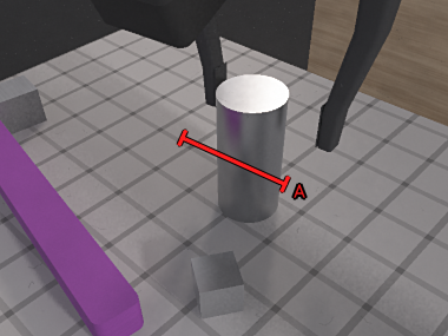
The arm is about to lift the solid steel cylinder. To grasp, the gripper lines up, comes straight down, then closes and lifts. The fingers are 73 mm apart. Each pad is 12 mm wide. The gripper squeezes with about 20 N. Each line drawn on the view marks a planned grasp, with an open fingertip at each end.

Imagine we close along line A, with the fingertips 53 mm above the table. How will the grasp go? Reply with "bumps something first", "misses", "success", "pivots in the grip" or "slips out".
slips out
